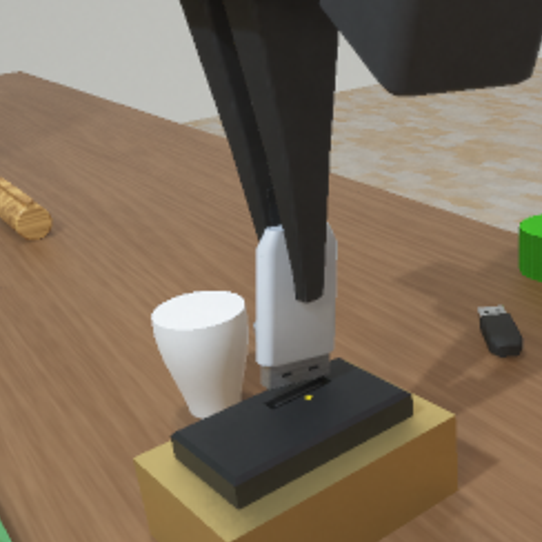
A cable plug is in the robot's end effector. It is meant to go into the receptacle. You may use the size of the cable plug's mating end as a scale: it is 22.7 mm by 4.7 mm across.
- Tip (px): (296, 379)
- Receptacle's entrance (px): (298, 392)
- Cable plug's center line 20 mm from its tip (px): (296, 320)
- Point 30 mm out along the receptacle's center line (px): (287, 306)
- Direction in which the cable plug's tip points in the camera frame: [-0.03, 0.94, 0.33]
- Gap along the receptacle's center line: 0.39 cm
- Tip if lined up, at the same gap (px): (297, 381)
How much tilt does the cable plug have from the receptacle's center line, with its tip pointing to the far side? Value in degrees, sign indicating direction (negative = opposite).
-4.9
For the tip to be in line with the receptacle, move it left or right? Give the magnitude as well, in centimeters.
Right, 0.02 cm
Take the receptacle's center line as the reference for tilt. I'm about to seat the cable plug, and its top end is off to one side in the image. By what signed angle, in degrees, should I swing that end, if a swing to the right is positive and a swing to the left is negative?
-7.2°
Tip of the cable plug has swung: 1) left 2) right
1
